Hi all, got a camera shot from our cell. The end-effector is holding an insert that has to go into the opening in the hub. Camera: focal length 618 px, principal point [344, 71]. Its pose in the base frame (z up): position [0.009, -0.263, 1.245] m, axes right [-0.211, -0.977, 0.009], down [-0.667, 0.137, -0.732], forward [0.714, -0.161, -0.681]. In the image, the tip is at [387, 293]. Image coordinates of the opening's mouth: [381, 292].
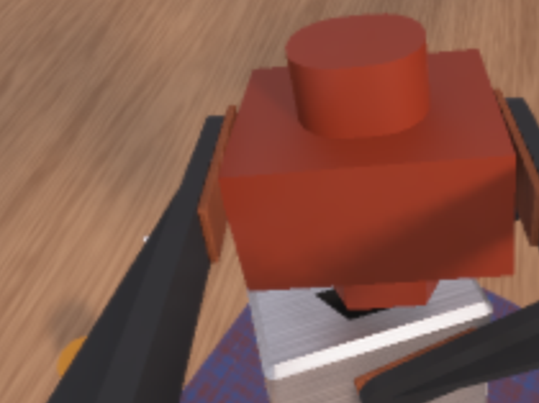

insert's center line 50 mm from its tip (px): [368, 143]
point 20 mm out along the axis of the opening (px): [378, 239]
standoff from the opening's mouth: 6 mm
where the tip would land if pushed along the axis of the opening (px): [387, 308]
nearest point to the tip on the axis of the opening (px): [380, 277]

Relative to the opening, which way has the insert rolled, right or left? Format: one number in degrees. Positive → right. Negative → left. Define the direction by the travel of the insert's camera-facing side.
-19

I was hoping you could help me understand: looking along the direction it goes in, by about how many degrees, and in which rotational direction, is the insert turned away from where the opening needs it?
19° clockwise

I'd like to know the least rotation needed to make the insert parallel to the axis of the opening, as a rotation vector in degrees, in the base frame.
[3, 0, -1]

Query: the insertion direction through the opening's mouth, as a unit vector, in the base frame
[-0.27, -0.02, -0.96]

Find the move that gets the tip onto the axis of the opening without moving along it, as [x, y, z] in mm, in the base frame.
[5.8, 0.3, -1.6]

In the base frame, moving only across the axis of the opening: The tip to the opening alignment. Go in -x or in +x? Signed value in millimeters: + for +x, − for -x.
6

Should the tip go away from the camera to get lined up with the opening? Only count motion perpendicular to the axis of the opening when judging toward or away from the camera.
yes

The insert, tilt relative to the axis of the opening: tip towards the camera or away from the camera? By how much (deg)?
away, 1°

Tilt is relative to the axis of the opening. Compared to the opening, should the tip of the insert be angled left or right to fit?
Left.
